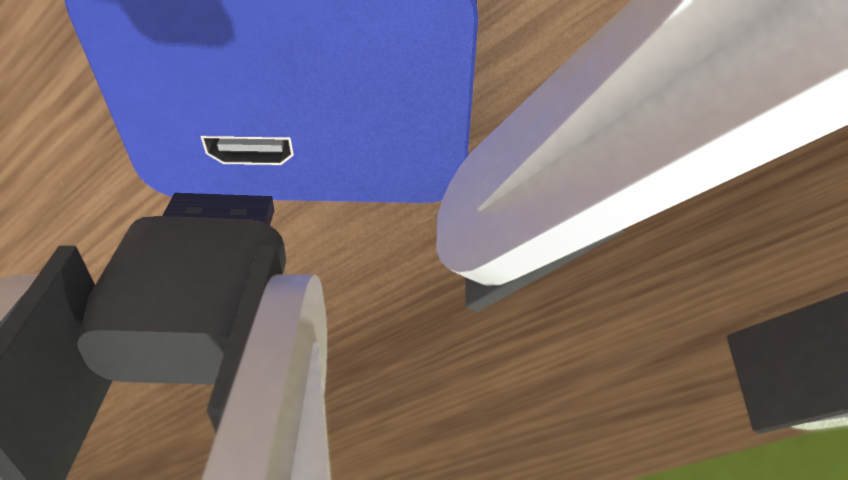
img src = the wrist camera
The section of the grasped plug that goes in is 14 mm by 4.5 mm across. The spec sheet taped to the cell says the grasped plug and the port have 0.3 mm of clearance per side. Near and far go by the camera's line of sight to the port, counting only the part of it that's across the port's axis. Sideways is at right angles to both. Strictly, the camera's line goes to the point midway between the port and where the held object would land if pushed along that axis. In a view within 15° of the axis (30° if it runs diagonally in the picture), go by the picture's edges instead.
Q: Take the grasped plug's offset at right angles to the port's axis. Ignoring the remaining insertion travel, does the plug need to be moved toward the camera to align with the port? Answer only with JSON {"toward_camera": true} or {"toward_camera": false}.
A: {"toward_camera": false}

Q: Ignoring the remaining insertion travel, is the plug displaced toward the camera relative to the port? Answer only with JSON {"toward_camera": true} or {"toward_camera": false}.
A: {"toward_camera": true}

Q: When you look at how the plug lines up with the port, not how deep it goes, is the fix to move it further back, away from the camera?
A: Yes

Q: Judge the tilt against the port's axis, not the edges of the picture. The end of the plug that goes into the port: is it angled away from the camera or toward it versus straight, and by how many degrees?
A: Away from the camera, 5°

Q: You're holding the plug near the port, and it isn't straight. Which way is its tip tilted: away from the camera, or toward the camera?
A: away

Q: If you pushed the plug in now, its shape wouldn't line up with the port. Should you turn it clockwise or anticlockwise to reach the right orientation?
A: Turn it anticlockwise.

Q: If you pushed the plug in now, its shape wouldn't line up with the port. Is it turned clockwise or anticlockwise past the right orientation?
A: It's turned clockwise past it.

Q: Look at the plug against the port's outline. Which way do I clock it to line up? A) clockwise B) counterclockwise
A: B
